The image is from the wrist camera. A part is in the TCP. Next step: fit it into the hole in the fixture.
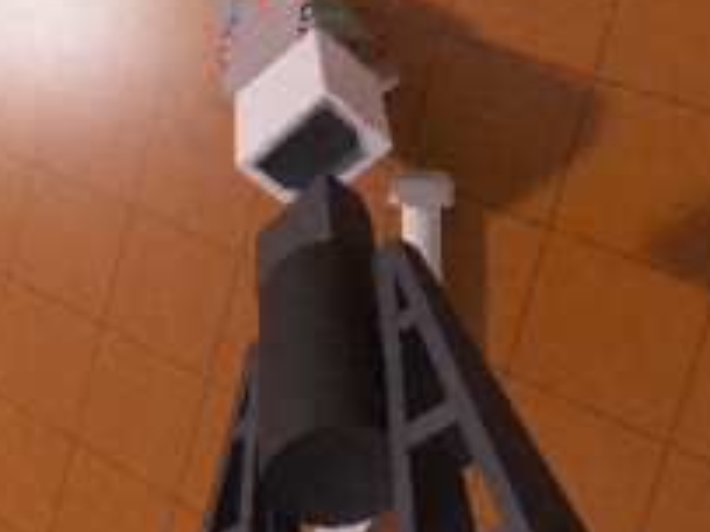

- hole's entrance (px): (314, 155)
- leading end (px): (318, 221)
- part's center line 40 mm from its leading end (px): (335, 442)
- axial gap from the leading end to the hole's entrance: 18 mm
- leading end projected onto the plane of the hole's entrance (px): (310, 152)
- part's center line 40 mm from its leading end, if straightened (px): (345, 446)
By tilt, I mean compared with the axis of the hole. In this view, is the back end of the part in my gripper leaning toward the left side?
Yes
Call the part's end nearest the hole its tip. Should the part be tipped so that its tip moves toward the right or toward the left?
Its tip should move toward the left.
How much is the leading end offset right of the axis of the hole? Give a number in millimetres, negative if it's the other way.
-1
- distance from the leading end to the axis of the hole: 1 mm
